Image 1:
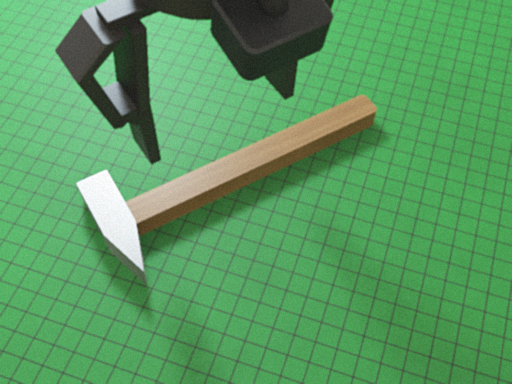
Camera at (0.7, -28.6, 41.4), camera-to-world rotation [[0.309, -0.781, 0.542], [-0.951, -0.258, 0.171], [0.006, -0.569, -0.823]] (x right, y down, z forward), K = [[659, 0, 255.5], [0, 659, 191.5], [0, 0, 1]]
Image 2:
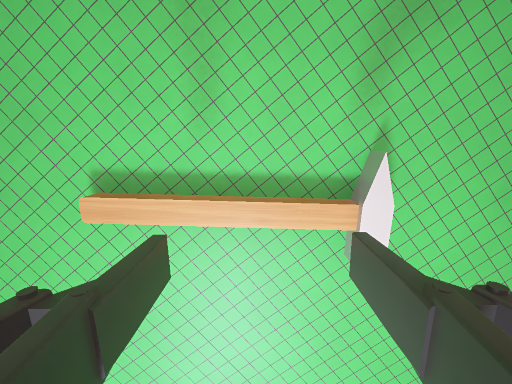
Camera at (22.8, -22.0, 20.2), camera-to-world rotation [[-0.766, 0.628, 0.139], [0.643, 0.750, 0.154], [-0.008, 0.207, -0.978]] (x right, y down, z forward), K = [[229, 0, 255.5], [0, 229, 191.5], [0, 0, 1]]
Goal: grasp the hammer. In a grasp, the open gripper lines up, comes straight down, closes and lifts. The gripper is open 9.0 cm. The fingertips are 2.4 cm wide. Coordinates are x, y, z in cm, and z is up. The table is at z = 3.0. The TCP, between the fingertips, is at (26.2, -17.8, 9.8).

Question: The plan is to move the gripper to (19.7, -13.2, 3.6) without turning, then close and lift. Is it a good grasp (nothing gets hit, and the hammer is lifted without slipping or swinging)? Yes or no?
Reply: No

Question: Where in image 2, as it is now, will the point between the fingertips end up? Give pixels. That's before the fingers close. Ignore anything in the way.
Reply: (365, 208)

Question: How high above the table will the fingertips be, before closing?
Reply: 0.6 cm
